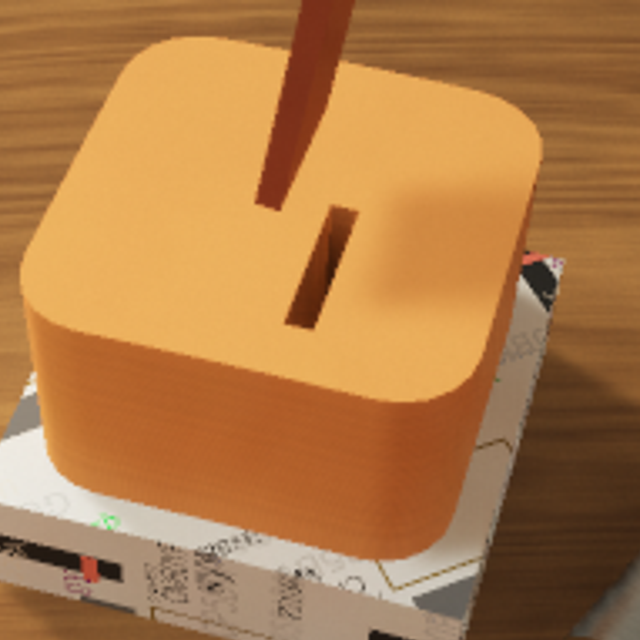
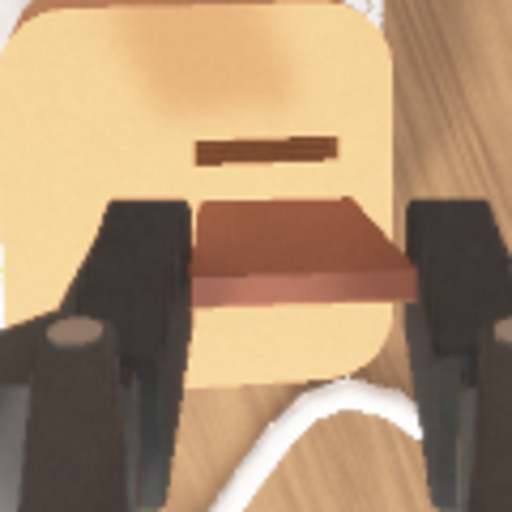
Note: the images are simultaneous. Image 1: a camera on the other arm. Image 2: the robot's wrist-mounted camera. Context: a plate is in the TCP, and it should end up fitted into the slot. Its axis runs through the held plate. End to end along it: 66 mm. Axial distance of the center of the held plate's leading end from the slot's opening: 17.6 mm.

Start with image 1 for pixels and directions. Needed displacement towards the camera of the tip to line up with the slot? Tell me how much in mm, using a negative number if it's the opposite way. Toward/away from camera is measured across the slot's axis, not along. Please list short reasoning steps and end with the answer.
Image 1: tip at (291, 155), slot at (322, 265)
Image 2: tip at (275, 210), slot at (267, 150)
Let g be the gap along the axis, d the offset away from image 1's camera, and s the offset to the right in image 1
s ≈ -4.4 mm
In image 1 it looks 13.6 mm out along the axis: 0.69 g + 0.73 d + 0.01 s = 13.6
In image 2 it looks -3.1 mm across the axis (right is positive): -0.97 d + 0.23 s = -3.1
Solving: g = 17.5 mm, d = 2.2 mm
Answer: 2.2

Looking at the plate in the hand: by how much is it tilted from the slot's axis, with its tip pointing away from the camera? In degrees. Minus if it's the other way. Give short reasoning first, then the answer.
Tip at (291, 155)
20 mm back along its center line: (323, 29)
If it were straight, that would be at (295, 30)
The difference has a component of 4.3 px farther from the camera
At about 5.31 px/mm, that's 4.3 / 5.31 = 0.8 mm
Its rear end leans asin(0.8 / 20) = 2° that way, so its tip points closer to the camera
Answer: -2

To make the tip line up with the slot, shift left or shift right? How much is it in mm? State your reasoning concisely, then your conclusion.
Tip at (291, 155), slot at (322, 265)
Gap along the axis ≈ 17.6 mm
Pushed straight in, it lands at (288, 252)
Its miss has a component of 34.4 px left
Scale that way ≈ 7.75 px/mm
Offset = 34.4 / 7.75 = 4.4 mm
Answer: right, 4.4 mm
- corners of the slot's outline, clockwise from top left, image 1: (330, 204), (359, 211), (313, 330), (283, 323)
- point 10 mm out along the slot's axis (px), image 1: (325, 211)
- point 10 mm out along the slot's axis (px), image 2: (275, 165)
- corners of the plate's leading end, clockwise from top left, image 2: (198, 201), (351, 196), (352, 218), (199, 223)
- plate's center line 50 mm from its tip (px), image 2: (294, 263)
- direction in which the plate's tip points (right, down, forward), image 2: [-0.06, 0.01, 1.00]
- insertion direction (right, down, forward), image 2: [-0.14, -0.14, 0.98]
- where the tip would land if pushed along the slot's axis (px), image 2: (261, 181)
